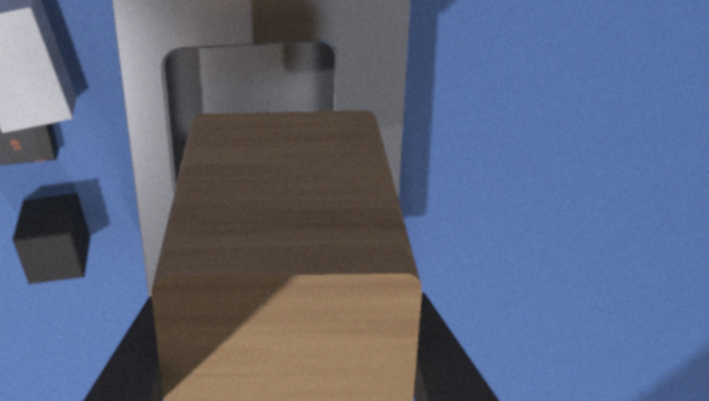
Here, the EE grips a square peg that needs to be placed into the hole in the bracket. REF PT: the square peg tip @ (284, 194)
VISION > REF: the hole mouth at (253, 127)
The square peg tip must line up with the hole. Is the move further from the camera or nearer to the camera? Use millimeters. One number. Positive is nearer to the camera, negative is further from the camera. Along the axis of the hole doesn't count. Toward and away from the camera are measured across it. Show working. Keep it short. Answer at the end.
Tip at (284, 194), hole at (253, 127)
Gap along the axis ≈ 40.6 mm
Pushed straight in, it lands at (270, 122)
Its miss has a component of 1.3 px nearer to the camera
Scale that way ≈ 3.37 px/mm
Offset = 1.3 / 3.37 = 0.4 mm
So: -0.4
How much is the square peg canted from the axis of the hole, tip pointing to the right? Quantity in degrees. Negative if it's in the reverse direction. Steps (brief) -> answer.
Tip at (284, 194)
50 mm back along its center line: (286, 329)
If it were straight, that would be at (312, 332)
The difference has a component of 25.0 px to the left
At about 5.71 px/mm, that's 25.0 / 5.71 = 4.4 mm
Its rear end leans asin(4.4 / 50) = 5° that way, so its tip points to the right
So: 5
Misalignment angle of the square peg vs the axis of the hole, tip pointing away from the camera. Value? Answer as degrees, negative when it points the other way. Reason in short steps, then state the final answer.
If it were straight, the square peg would be seen about 29° from end-on
It's seen about 28° from end-on
Its rear end leans 29 - 28 = 1° nearer to the camera, so its tip points further from the camera
So: 1
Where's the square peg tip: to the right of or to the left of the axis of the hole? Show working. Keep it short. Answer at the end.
Tip at (284, 194), hole at (253, 127)
Gap along the axis ≈ 40.6 mm
Pushed straight in, it lands at (270, 122)
Its miss has a component of 17.4 px to the right
Scale that way ≈ 3.68 px/mm
Offset = 17.4 / 3.68 = 4.7 mm
So: Right
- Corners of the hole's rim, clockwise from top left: (162, 51), (336, 42), (334, 194), (177, 204)
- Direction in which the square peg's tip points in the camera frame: [0.03, -0.49, 0.87]
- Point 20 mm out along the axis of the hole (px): (258, 159)
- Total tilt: 5°
